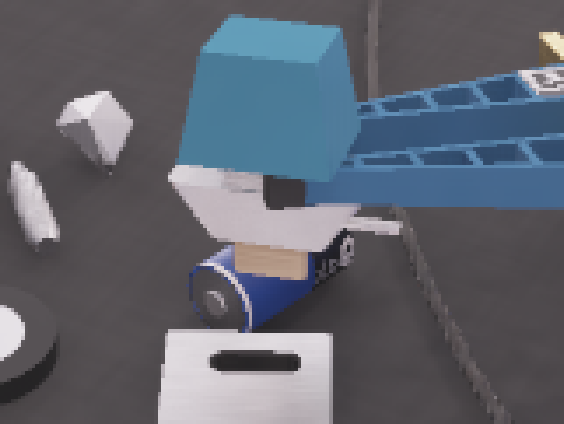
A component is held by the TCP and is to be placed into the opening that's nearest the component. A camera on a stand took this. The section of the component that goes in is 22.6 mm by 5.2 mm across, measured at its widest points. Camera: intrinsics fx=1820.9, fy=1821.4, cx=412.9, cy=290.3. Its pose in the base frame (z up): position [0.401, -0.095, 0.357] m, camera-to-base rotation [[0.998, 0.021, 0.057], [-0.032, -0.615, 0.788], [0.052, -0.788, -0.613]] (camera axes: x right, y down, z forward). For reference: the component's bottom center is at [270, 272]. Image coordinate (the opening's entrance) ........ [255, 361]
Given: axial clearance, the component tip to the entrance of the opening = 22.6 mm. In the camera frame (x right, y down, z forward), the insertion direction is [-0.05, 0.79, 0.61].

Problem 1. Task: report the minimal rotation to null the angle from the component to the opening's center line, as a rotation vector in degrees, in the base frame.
[9, 0, 0]
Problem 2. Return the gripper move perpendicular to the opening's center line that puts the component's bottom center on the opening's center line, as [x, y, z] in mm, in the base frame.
[-4.1, -14.0, 0.0]
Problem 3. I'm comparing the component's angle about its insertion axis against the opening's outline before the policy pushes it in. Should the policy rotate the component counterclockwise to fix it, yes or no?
Yes.
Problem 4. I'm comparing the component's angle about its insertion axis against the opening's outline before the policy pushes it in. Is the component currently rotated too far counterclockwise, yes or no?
No.
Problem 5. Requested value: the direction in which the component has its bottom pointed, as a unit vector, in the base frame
[0.00, -0.16, -0.99]
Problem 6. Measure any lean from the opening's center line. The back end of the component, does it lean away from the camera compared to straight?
Yes
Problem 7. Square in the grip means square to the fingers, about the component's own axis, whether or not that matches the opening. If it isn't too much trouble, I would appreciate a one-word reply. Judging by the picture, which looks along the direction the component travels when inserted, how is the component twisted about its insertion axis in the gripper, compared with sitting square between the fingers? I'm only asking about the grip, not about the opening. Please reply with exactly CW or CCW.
CW
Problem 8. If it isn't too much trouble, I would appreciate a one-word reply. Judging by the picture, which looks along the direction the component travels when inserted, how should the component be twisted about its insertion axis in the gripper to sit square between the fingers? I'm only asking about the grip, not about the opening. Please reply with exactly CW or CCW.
CCW
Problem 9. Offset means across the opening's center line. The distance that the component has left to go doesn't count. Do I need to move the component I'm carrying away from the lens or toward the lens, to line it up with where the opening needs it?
I need to move it toward the lens.
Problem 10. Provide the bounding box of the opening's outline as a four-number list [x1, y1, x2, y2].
[211, 352, 298, 371]
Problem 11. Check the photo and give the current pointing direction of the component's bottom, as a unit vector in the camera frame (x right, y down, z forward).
[-0.04, 0.88, 0.48]
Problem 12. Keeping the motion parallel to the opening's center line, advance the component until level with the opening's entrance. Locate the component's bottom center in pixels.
[270, 332]
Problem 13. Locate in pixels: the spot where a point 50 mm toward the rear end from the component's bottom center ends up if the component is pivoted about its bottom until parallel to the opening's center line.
[271, 128]
